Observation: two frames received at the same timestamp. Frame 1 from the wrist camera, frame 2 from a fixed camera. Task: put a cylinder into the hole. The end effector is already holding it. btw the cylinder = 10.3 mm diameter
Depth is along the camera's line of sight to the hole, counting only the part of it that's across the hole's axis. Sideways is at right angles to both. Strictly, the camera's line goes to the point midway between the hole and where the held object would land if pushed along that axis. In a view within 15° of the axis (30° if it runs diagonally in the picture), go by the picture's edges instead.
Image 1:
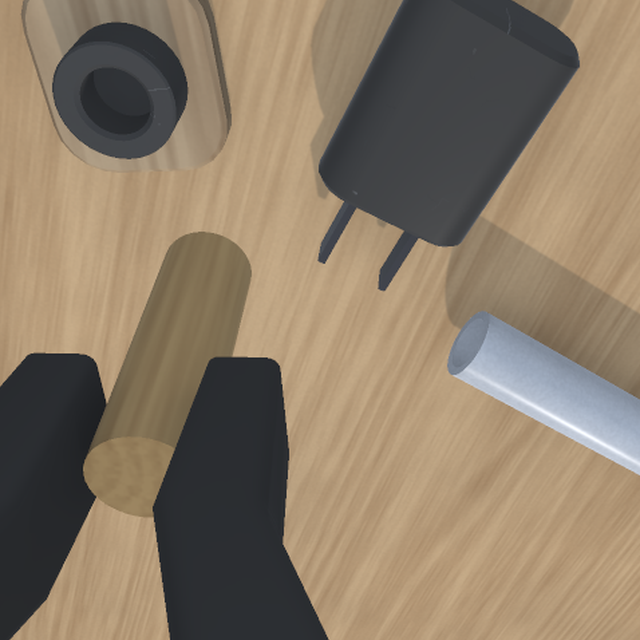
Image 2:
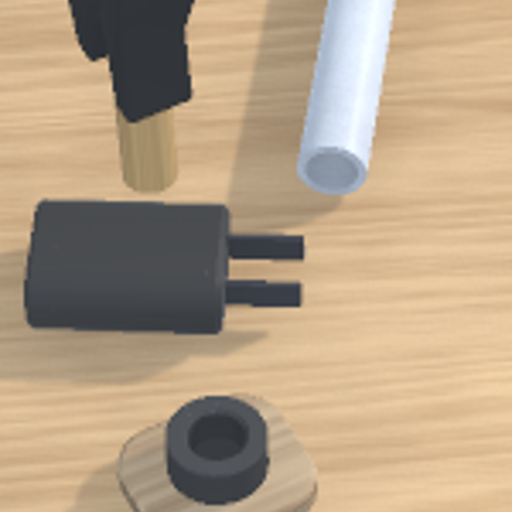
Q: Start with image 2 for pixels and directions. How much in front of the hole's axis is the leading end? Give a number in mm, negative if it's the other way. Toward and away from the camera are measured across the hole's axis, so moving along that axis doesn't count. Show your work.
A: Image 2: leading end at (150, 173), hole at (216, 434)
Image 1: leading end at (208, 269), hole at (114, 103)
Let g be the gap along the axis, d the offset away from image 2's camera, and s the offset to the right in image 2
s ≈ -9.3 mm
In image 2 it looks 48.1 mm out along the axis: 0.62 g + 0.78 d + 0.01 s = 48.1
In image 1 it looks 18.7 mm across the axis (right is positive): 0.94 d + 0.34 s = 18.7
Solving: g = 48.5 mm, d = 23.3 mm
=> -23.3
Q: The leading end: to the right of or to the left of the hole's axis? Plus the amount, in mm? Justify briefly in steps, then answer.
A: Leading end at (150, 173), hole at (216, 434)
Gap along the axis ≈ 48.5 mm
Pushed straight in, it lands at (162, 344)
Its miss has a component of 48.3 px to the left
Scale that way ≈ 5.19 px/mm
Offset = 48.3 / 5.19 = 9.3 mm
=> 9.3 mm left
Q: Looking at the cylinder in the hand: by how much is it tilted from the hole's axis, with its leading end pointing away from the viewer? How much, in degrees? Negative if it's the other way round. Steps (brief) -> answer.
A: Leading end at (150, 173)
10 mm back along its center line: (146, 134)
If it were straight, that would be at (147, 135)
The difference has a component of 1.0 px away from the viewer
At about 3.95 px/mm, that's 1.0 / 3.95 = 0.3 mm
Its rear end leans asin(0.3 / 10) = 2° that way, so its leading end points toward the viewer
=> -2
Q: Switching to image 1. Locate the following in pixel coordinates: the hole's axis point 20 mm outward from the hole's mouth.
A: (75, 160)
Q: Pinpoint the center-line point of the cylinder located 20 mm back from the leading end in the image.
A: (175, 374)
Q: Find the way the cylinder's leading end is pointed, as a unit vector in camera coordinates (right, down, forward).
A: [-0.01, -0.64, 0.77]
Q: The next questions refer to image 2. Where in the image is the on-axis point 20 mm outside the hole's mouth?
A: (212, 367)
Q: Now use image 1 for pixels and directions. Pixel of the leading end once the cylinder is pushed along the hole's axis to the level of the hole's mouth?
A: (268, 104)
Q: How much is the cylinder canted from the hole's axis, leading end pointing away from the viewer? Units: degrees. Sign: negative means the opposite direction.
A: 1
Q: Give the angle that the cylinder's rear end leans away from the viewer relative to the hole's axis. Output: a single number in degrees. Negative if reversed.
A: -1
